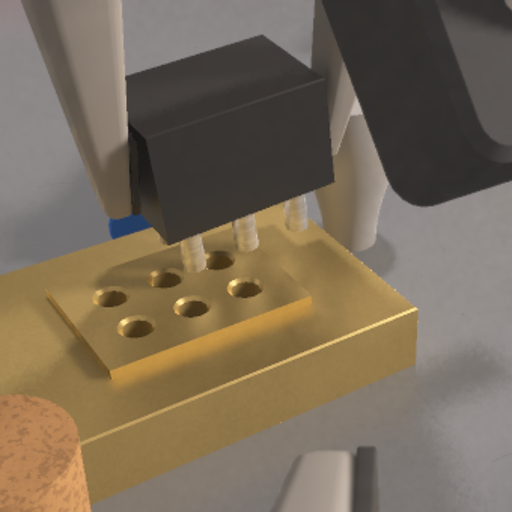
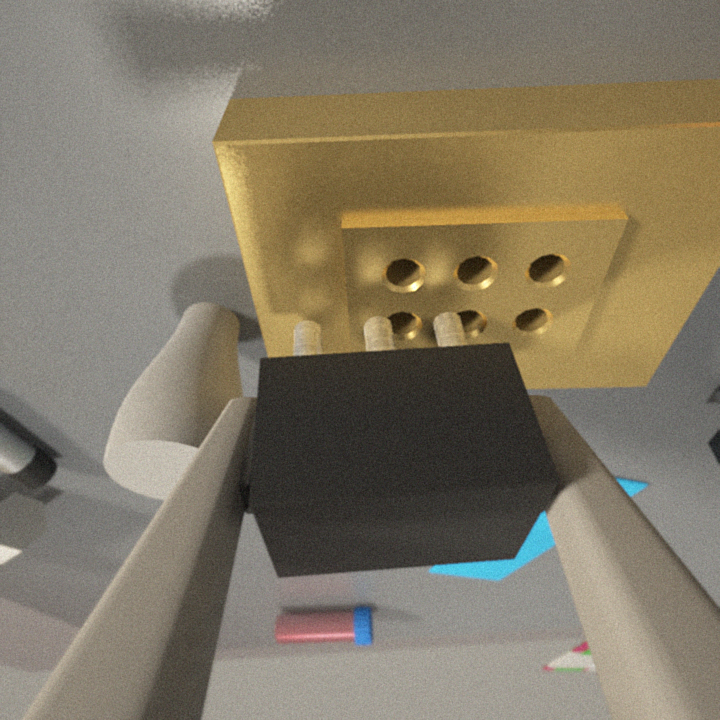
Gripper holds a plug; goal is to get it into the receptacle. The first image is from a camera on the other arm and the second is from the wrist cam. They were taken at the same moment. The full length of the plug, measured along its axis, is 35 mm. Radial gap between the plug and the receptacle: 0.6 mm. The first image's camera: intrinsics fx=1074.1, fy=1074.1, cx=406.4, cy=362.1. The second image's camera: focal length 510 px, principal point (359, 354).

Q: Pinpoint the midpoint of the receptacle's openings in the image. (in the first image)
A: (178, 291)

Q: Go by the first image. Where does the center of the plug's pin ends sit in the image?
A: (233, 232)

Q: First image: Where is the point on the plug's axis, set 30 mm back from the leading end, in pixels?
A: (212, 103)

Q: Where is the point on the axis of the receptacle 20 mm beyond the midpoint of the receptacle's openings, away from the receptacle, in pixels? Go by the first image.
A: (167, 206)

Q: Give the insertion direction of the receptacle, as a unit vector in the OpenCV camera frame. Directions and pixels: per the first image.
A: [-0.03, 0.78, 0.63]

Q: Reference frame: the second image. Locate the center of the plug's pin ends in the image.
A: (377, 349)

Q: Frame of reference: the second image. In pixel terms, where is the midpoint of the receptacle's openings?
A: (471, 300)

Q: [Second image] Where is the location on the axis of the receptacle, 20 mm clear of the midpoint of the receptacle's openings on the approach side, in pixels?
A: (490, 390)

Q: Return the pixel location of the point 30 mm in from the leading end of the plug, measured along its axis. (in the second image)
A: (397, 505)

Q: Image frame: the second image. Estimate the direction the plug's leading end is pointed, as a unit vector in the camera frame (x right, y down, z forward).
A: [-0.07, -0.74, 0.67]

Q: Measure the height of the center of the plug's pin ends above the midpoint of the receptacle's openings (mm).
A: 4.9 mm

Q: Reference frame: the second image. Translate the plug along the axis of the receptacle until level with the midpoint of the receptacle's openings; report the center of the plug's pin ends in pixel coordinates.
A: (376, 330)

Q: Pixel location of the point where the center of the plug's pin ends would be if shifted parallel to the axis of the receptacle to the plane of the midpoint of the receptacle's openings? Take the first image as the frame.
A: (235, 251)

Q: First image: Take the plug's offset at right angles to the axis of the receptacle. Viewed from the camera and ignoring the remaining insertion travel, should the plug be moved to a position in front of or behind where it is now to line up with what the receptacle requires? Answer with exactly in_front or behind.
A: in_front

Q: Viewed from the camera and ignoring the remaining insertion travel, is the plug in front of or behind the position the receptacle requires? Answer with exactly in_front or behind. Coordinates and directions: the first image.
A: behind

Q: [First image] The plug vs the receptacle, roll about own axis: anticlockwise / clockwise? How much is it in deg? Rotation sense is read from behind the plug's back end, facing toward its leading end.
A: Clockwise, 1°

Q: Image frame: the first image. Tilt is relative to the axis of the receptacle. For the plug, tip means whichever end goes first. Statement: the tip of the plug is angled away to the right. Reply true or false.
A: true

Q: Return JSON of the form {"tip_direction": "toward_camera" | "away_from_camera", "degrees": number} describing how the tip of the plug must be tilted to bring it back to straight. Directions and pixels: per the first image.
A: {"tip_direction": "toward_camera", "degrees": 2}

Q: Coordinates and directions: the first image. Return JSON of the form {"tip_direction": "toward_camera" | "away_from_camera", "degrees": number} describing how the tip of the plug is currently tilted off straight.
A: {"tip_direction": "away_from_camera", "degrees": 2}

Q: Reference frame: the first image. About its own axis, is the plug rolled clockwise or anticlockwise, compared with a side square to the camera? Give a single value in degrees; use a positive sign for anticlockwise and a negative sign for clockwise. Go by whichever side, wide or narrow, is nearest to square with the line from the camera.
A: 22
